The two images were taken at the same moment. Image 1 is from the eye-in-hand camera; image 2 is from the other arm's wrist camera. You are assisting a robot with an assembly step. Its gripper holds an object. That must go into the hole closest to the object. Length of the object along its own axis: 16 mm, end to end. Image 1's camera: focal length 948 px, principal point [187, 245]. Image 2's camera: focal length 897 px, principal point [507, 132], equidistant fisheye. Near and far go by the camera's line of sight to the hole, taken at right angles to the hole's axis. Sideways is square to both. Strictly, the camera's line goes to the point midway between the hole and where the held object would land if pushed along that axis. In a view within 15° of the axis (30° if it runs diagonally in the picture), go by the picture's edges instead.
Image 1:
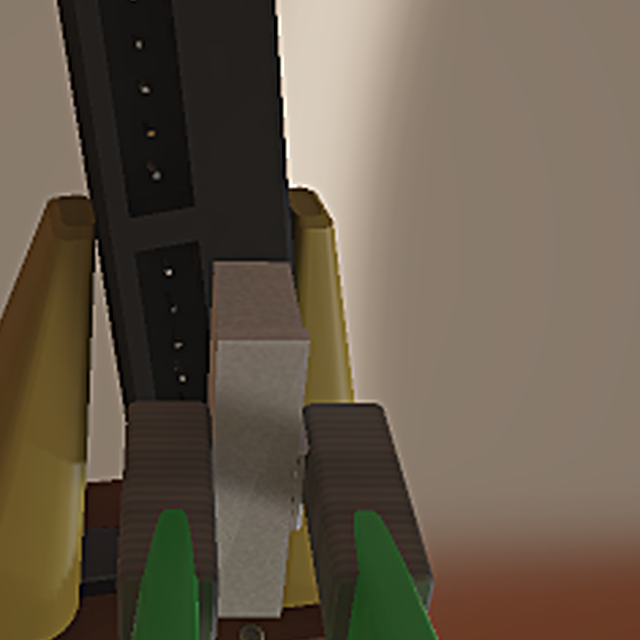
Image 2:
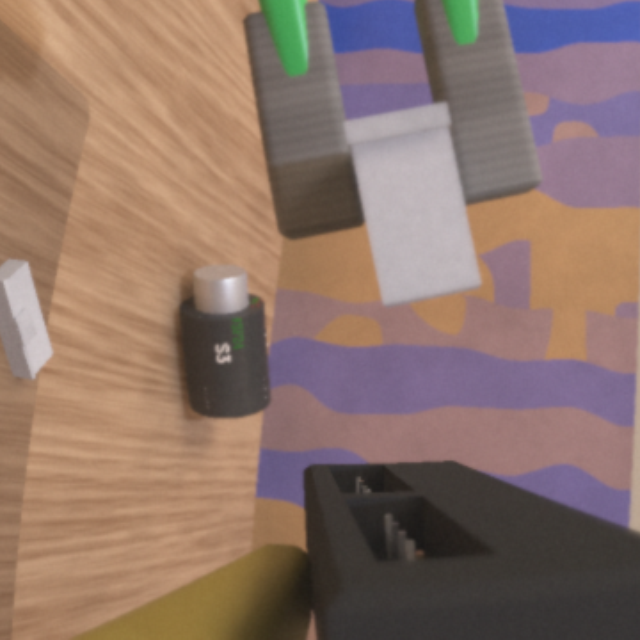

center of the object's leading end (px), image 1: [242, 396]
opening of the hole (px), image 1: [182, 367]
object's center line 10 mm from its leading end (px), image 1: [248, 453]
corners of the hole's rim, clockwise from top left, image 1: [134, 252], [198, 240], [224, 468], [167, 480]
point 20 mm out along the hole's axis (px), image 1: [213, 447]
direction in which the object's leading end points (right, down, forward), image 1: [-0.01, -0.51, 0.86]
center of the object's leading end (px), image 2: [423, 295]
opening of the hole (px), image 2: [404, 521]
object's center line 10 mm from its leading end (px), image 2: [404, 204]
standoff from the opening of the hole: 23 mm
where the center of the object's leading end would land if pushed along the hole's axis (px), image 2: [431, 508]
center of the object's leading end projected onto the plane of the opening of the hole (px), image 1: [202, 311]
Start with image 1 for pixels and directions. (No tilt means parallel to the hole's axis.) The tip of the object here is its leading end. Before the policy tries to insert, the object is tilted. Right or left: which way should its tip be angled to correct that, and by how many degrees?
Left, 12 degrees
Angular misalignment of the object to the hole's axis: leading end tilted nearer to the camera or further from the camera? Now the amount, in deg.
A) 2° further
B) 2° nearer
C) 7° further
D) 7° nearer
B
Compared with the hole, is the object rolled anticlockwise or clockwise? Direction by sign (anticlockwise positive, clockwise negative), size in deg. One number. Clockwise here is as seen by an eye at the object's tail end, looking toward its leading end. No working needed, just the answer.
-7
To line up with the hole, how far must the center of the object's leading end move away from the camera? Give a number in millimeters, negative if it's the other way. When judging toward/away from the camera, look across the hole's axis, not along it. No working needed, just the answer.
7
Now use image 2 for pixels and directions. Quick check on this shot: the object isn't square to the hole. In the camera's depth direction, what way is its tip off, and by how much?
Away from the camera, 7°
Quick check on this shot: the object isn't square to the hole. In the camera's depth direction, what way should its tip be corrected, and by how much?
Toward the camera, 7°
